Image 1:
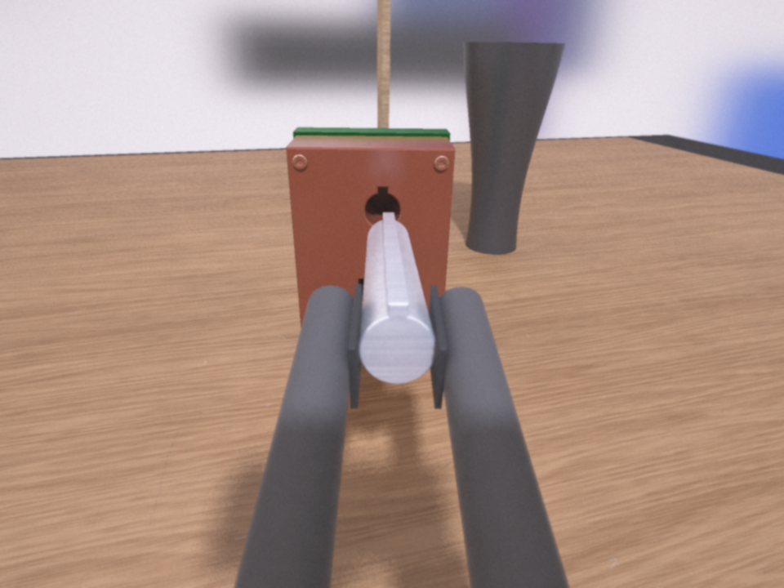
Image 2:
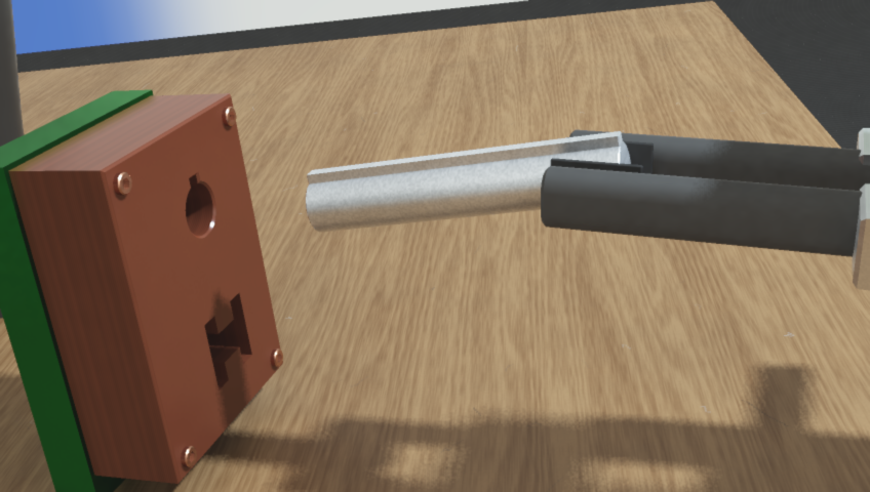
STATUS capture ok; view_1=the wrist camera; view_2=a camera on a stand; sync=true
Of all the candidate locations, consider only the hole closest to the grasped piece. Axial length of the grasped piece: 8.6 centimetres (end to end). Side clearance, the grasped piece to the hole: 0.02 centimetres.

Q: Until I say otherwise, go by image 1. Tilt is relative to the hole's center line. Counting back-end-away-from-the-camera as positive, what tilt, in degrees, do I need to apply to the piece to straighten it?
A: 6 degrees
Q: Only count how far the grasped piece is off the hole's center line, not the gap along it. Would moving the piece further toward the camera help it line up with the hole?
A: No
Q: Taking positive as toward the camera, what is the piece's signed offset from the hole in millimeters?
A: +1 mm
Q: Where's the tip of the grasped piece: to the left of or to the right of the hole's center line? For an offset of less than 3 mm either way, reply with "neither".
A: neither
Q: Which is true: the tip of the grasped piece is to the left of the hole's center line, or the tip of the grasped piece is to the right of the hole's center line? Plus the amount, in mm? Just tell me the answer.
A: Right, 2 mm
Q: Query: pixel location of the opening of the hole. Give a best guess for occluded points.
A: [382, 211]
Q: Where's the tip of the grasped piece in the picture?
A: [388, 239]
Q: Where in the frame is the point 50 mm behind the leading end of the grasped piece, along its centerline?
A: [392, 287]
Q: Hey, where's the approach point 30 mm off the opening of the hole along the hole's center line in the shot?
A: [383, 235]
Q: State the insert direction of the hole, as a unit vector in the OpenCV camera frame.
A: [-0.02, -0.45, 0.89]
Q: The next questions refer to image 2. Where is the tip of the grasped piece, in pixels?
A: [317, 205]
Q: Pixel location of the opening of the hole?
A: [201, 209]
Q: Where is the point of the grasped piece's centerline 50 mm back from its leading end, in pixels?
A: [488, 186]
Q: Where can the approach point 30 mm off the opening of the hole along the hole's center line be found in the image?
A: [295, 210]
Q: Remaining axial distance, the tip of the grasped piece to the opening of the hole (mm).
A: 36 mm
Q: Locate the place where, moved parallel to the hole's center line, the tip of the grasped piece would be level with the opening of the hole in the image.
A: [203, 205]
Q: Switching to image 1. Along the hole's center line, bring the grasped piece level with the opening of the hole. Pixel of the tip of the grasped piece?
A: [386, 209]
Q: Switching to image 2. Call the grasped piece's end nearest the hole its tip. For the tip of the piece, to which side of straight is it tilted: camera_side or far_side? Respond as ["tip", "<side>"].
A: ["tip", "far_side"]
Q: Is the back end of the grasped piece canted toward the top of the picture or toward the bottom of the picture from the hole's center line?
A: Up
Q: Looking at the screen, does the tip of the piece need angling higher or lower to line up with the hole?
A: Higher
